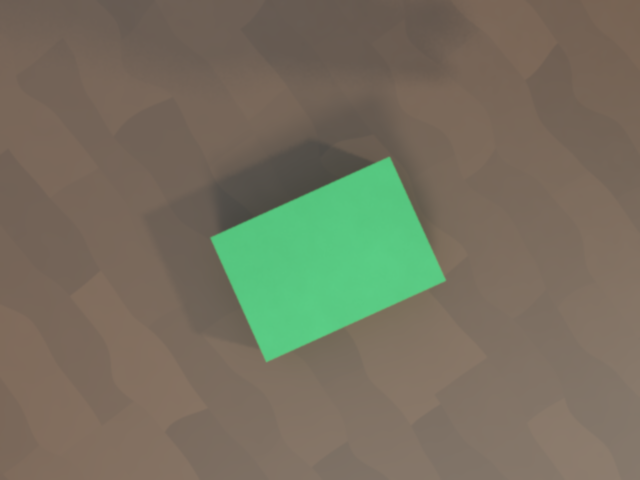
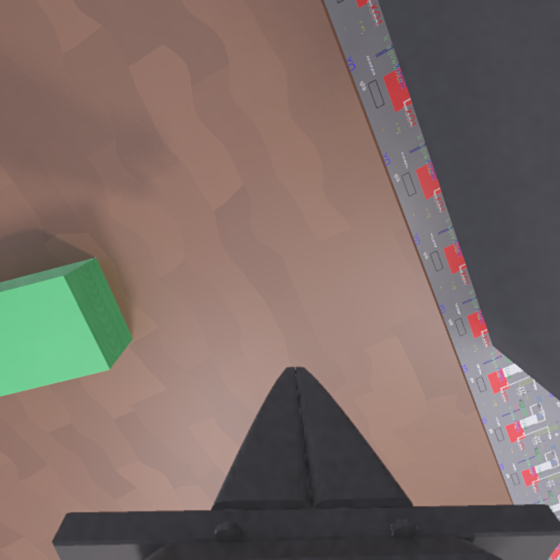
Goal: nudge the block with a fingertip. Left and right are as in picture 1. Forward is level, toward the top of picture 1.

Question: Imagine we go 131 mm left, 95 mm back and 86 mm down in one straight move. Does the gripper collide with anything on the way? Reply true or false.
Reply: false
